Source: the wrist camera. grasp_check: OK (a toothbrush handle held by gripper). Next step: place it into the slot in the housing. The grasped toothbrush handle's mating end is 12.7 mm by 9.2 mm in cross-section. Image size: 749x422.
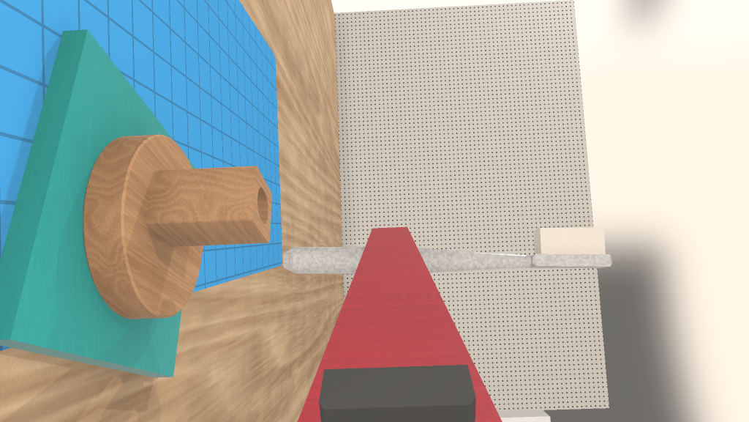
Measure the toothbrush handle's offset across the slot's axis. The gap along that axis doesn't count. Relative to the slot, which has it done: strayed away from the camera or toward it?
toward

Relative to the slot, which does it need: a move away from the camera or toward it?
away

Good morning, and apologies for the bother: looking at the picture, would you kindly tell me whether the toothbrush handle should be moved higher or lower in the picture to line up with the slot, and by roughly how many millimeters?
Higher, by 20 mm

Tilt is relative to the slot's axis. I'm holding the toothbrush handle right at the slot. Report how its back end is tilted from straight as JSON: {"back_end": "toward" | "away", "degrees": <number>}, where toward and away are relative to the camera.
{"back_end": "toward", "degrees": 2}

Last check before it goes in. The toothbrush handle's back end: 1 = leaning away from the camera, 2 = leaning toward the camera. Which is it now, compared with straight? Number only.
2

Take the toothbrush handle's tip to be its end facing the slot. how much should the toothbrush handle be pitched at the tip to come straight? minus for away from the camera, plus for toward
+2°

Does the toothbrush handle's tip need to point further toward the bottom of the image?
Yes

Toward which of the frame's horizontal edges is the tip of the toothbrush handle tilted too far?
Toward the top edge

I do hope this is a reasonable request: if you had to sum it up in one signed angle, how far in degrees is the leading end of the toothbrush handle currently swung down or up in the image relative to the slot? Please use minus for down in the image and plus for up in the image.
+2°
